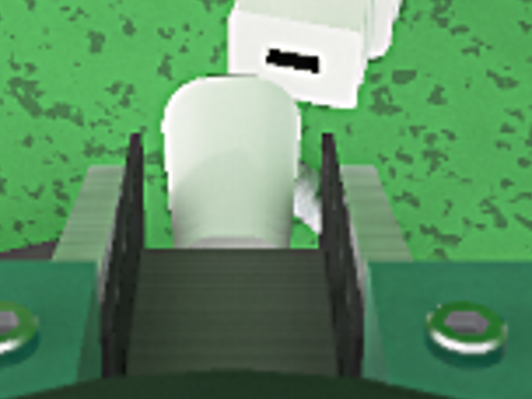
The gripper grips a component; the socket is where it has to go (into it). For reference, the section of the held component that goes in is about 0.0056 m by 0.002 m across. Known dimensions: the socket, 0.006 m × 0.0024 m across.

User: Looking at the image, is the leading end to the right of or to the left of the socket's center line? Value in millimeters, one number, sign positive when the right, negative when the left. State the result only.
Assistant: -5.5
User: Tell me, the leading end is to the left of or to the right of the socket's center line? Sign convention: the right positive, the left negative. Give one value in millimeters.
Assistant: -5.5
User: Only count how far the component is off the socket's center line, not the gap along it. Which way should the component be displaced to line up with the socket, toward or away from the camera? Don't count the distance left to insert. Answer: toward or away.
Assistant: toward
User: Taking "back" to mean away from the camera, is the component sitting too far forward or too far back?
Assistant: too far back
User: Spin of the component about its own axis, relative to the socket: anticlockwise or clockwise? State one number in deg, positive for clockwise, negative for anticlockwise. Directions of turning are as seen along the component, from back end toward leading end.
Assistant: -3
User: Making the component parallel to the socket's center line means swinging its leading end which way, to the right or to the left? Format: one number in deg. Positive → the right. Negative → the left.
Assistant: 10
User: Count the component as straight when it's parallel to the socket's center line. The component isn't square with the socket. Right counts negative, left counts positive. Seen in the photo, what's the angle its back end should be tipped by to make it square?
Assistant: 10°
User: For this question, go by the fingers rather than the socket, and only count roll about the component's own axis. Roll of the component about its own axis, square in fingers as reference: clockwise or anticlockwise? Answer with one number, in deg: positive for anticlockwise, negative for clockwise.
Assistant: 0
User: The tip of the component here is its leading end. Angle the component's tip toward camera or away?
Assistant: toward
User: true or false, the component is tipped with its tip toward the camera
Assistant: false
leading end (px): (232, 80)
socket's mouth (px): (293, 60)
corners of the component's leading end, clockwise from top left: (206, 72), (257, 72), (257, 89), (206, 89)
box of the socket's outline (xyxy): [266, 47, 320, 73]
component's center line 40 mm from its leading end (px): (232, 292)
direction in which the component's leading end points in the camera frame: [0.00, -0.33, 0.94]
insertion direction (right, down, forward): [0.25, -0.55, 0.79]
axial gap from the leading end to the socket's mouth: 2.7 mm
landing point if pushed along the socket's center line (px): (238, 65)
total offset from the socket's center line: 6.5 mm
